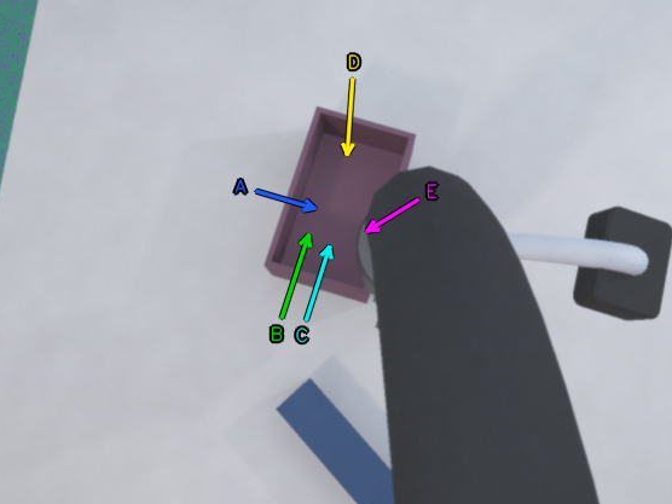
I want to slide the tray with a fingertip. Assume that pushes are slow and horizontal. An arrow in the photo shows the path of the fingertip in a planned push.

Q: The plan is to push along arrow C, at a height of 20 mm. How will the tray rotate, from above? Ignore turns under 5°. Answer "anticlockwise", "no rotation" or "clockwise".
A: no rotation
